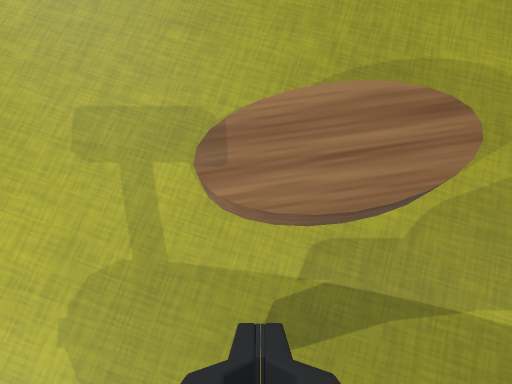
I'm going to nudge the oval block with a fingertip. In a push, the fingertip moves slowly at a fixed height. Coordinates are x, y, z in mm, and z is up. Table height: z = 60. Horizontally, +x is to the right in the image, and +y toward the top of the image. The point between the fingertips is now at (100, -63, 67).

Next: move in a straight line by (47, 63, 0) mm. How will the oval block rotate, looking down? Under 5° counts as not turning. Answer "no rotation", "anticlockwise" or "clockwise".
anticlockwise

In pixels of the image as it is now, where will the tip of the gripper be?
(363, 193)

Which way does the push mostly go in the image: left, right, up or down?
up

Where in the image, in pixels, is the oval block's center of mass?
(334, 154)

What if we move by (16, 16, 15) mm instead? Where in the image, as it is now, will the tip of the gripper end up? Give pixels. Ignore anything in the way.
(303, 300)
